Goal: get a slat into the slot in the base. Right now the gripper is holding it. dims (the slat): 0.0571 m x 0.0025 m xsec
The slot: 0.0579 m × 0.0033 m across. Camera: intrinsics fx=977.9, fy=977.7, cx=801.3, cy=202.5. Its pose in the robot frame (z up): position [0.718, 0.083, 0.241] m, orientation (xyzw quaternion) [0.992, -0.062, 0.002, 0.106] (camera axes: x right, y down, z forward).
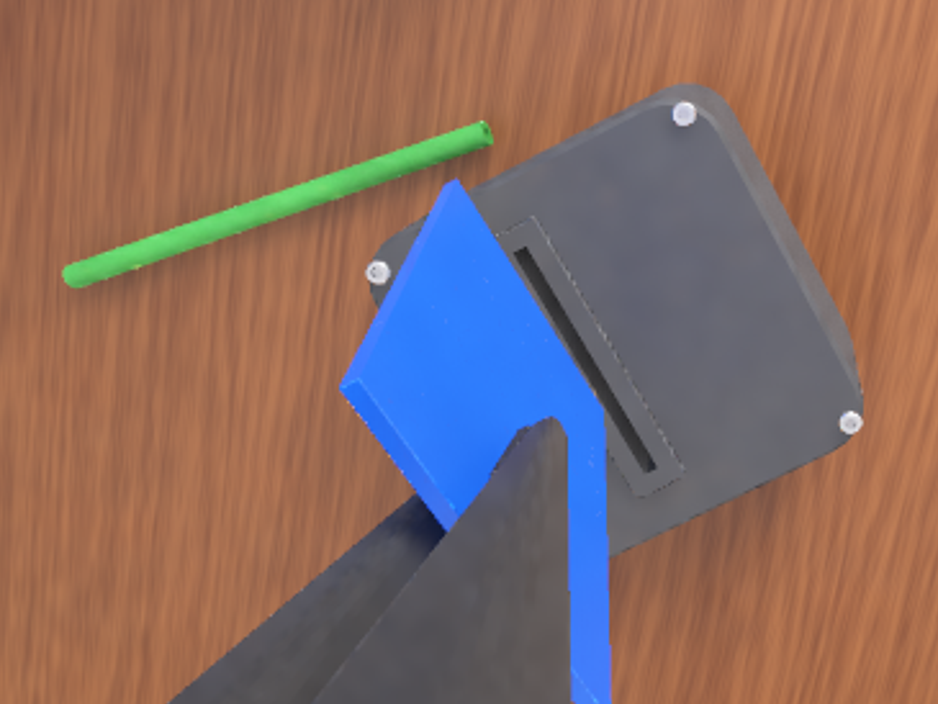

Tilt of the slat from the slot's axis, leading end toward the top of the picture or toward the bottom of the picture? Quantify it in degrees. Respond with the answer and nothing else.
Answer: Up, 5 degrees
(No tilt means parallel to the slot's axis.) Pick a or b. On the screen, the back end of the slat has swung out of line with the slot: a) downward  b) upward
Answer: a
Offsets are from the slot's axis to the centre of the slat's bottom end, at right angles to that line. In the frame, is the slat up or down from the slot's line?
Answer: It's up from the line in the frame.
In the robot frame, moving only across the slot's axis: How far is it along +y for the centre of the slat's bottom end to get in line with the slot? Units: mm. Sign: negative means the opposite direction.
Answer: -19.7
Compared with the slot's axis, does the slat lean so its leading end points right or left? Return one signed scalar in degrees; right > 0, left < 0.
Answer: -11
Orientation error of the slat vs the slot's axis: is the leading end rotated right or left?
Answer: Left
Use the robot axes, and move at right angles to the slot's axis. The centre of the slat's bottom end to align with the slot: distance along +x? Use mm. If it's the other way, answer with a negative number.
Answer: +5.2
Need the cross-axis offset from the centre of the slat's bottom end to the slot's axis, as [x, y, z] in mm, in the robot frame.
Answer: [5.2, -19.7, 0.0]
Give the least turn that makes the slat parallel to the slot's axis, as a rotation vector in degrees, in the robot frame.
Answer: [-6, -10, 0]
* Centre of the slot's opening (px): (587, 363)
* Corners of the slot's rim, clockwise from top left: (512, 253), (526, 246), (657, 468), (644, 474)
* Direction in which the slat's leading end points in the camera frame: [-0.20, -0.29, 0.94]
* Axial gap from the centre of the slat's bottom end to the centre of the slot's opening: 15.8 mm
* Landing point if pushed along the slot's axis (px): (547, 280)
